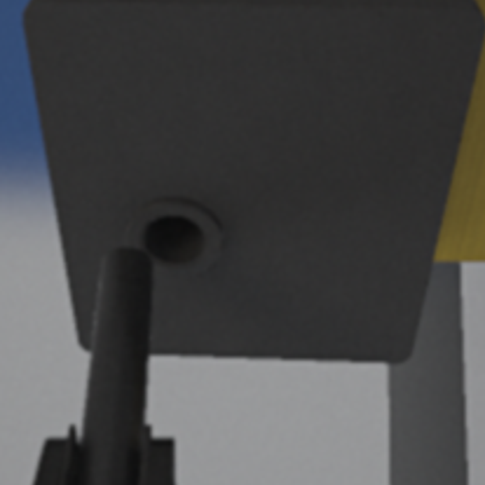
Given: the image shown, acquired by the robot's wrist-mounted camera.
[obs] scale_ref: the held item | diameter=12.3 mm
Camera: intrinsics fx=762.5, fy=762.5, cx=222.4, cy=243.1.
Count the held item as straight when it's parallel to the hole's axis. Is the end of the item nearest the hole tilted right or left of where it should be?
left

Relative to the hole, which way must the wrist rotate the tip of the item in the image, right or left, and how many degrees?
Right, 5 degrees

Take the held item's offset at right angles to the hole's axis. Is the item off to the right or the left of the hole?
It's off to the left.

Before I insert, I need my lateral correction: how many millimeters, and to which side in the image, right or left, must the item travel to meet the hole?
10.0 mm, right

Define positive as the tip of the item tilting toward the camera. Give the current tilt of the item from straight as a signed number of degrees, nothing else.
3
